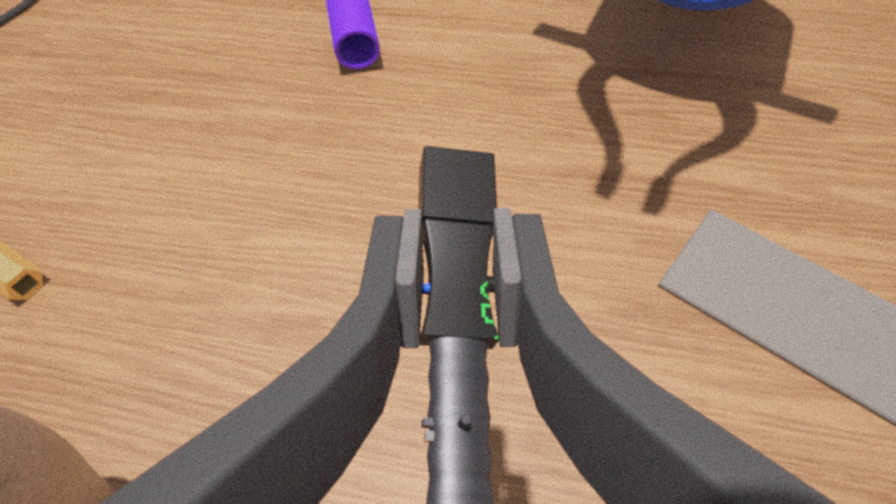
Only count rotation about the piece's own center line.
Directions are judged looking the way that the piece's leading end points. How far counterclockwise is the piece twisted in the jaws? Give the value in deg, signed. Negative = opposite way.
-11.2

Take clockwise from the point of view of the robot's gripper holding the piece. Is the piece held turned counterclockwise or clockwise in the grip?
clockwise
